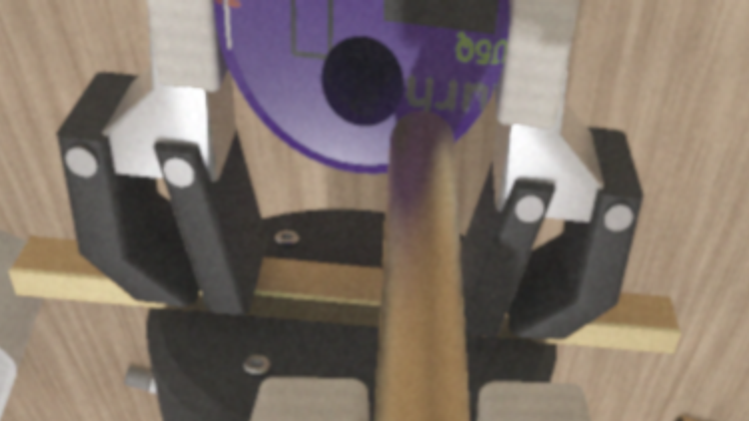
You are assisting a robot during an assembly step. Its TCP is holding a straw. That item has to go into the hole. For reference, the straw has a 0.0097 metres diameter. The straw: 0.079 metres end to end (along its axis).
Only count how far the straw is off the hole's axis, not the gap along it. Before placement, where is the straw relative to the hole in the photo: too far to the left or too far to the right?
It's too far to the right.
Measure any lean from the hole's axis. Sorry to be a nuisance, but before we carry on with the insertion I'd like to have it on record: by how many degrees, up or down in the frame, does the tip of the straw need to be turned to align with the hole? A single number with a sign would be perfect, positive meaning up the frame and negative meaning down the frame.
-9°
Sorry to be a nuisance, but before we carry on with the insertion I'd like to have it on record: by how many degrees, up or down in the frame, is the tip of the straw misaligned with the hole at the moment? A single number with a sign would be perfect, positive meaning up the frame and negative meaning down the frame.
+9°
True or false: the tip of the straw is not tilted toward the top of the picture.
False
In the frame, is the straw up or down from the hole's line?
It's down from the line in the frame.
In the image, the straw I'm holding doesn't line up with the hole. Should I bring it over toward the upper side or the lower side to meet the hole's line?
upper
